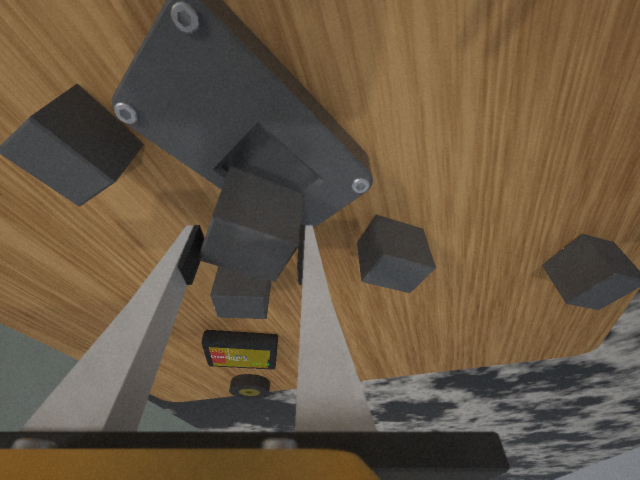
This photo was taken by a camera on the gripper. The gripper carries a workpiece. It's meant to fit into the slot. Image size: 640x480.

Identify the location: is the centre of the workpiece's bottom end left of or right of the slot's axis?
Left

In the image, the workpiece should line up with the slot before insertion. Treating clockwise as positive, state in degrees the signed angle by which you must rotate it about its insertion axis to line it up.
+20°

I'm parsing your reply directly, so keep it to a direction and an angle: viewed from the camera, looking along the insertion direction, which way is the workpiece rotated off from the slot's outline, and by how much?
counterclockwise 20°

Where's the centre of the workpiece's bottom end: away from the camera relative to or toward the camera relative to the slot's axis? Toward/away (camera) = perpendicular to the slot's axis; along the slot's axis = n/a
Away

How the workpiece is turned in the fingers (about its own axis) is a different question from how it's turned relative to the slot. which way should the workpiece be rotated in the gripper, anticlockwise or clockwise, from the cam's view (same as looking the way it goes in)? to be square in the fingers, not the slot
anticlockwise

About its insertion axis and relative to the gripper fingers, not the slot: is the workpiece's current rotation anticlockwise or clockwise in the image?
clockwise

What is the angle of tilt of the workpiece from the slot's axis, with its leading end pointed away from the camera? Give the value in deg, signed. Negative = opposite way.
0

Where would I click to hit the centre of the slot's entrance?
(270,175)

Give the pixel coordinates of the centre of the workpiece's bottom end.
(258,200)

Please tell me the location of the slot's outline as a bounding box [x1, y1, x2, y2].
[219, 128, 319, 212]

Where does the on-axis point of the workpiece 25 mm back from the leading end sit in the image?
(247,250)

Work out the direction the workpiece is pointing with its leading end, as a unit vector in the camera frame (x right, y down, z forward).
[0.00, -0.72, 0.69]

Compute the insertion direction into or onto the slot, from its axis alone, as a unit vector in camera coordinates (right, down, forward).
[0.00, -0.72, 0.69]

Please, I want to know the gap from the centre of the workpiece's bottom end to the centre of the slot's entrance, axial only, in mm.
7 mm

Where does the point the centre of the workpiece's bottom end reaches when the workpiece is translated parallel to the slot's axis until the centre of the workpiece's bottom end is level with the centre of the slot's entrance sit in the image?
(261,188)

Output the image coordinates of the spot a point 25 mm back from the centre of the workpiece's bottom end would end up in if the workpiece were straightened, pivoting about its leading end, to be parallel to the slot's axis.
(247,250)
